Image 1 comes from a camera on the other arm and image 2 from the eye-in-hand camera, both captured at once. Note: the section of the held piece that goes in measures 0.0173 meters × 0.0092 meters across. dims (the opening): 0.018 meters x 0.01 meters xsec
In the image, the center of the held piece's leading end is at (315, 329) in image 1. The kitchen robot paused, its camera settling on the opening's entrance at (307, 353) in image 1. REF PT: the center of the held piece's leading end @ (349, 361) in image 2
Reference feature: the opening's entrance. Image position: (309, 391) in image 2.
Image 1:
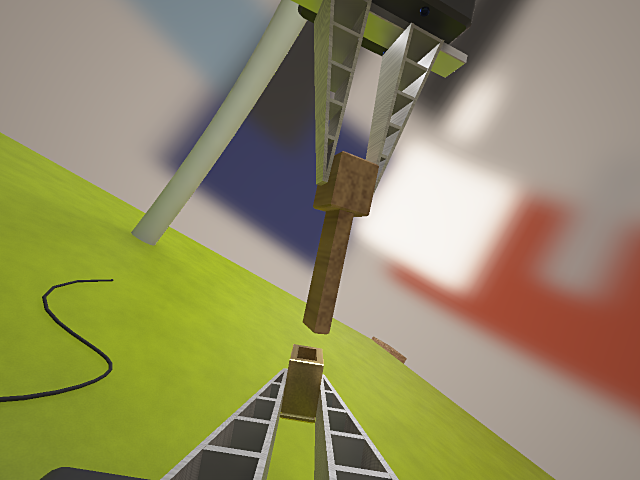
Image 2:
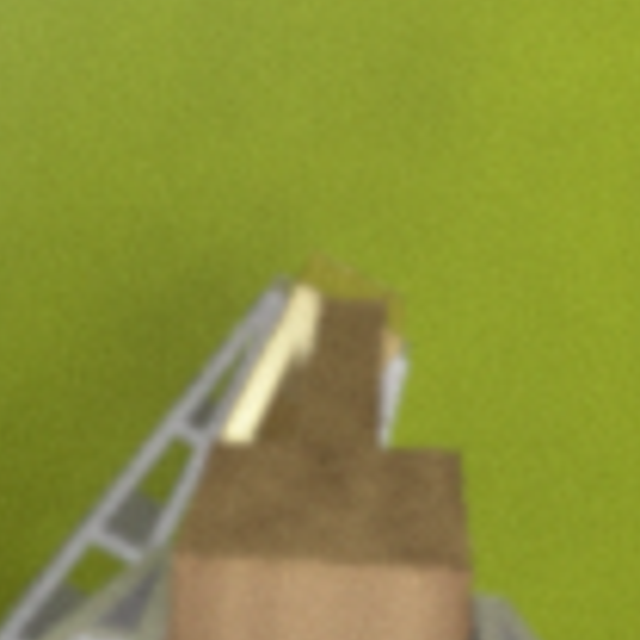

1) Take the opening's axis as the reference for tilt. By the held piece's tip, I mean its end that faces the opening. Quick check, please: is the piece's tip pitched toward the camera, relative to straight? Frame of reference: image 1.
No
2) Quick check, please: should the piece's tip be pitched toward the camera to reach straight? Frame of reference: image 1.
Yes
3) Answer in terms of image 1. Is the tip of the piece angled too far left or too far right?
Too far left
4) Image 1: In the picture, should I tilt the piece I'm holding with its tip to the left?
No
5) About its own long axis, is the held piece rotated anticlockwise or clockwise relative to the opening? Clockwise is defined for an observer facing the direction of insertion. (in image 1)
anticlockwise
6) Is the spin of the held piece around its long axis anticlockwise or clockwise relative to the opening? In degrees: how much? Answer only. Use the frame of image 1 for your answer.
24 degrees anticlockwise
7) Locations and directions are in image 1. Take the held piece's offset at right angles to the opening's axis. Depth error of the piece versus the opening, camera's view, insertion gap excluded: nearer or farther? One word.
farther
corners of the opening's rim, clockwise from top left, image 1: (298, 346), (316, 349), (316, 361), (297, 357)
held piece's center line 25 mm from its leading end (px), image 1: (324, 285)
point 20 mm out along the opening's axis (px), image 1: (313, 315)
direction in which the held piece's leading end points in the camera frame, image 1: [-0.21, 0.98, -0.05]
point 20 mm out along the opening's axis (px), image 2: (297, 432)
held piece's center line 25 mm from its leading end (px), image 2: (343, 422)
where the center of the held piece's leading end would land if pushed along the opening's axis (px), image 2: (353, 342)
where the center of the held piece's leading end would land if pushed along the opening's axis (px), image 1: (311, 348)
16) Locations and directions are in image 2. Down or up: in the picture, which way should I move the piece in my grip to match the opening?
down
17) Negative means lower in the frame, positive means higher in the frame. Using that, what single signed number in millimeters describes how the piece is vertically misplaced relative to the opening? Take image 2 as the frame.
+6.8 mm
